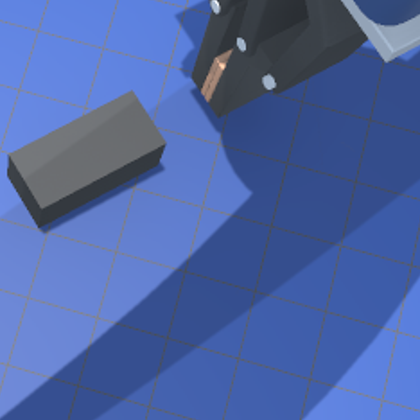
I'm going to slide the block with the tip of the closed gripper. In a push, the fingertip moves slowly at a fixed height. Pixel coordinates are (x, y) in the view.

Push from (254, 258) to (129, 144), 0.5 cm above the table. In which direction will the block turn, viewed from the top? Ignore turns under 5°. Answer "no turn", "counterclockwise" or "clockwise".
counterclockwise
